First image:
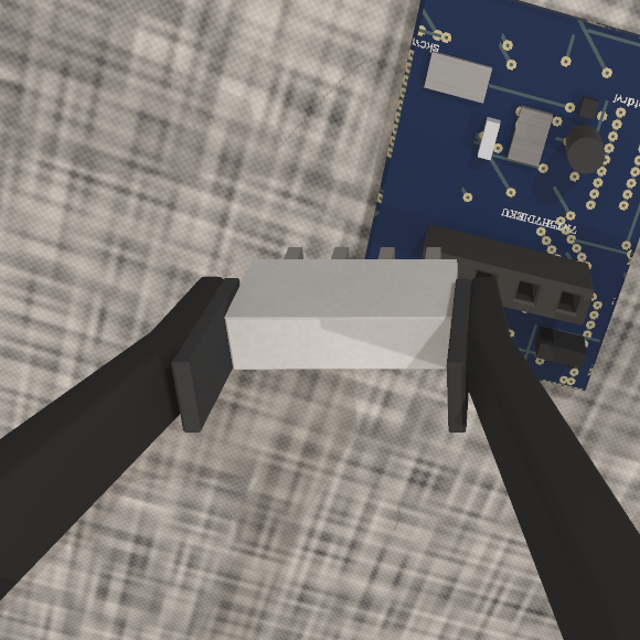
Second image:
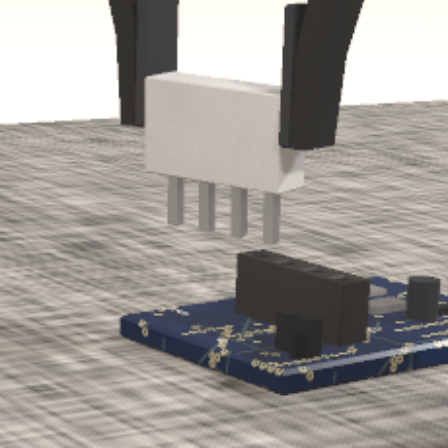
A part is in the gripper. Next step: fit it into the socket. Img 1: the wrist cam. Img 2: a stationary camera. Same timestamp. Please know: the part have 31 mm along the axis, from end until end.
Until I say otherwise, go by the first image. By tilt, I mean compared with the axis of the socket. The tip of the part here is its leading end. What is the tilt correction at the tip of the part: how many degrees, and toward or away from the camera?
2.9° away from the camera

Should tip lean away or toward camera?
away

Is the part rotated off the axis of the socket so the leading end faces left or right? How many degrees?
1.1 degrees left

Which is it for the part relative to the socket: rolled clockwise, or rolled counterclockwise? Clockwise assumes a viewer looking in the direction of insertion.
counterclockwise

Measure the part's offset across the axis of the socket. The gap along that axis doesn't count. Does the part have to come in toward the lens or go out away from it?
out

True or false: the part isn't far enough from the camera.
True
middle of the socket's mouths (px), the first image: [505, 288]
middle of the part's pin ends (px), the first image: [365, 253]
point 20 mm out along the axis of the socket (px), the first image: [505, 340]
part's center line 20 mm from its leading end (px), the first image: [350, 309]
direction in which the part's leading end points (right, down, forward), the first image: [-0.02, -0.51, 0.86]
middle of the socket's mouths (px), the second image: [302, 265]
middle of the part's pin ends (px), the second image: [222, 233]
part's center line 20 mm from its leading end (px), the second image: [224, 135]
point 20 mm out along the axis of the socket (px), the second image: [307, 163]
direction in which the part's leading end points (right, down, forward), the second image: [-0.01, 0.94, 0.33]
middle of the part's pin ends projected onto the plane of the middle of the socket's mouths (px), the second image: [222, 241]
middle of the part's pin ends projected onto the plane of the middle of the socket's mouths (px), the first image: [366, 249]

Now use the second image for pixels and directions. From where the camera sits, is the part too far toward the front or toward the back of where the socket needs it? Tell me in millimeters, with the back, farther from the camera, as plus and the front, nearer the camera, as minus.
+20.0 mm

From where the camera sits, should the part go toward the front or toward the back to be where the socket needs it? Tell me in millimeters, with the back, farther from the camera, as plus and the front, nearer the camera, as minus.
-20.0 mm

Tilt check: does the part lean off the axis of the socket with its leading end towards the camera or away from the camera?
away

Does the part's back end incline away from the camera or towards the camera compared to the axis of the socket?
towards
